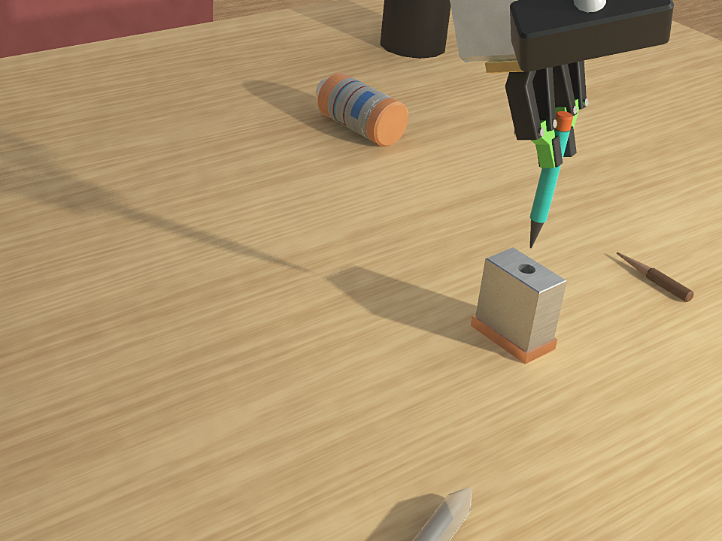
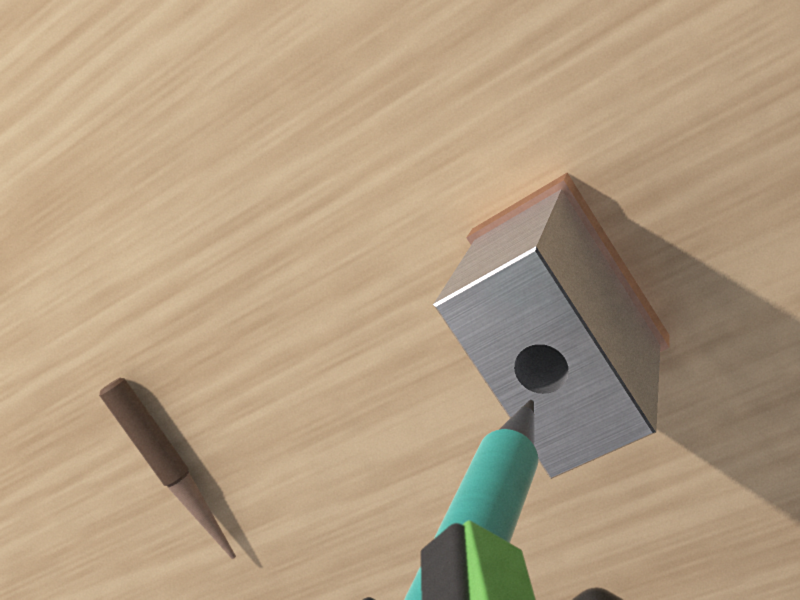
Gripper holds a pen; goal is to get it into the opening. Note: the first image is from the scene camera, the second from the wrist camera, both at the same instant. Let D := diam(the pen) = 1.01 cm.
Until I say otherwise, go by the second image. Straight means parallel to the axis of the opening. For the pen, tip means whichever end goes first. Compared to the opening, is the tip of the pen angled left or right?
Right.
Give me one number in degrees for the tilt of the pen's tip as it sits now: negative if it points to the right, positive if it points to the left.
-2.7°
